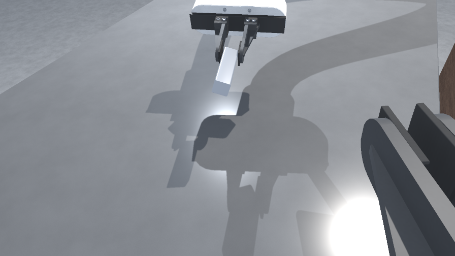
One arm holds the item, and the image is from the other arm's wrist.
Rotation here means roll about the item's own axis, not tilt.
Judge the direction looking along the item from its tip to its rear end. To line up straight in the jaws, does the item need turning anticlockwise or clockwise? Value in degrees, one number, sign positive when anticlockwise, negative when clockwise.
16

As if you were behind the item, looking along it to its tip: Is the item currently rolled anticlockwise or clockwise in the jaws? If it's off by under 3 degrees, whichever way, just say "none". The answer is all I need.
Anticlockwise
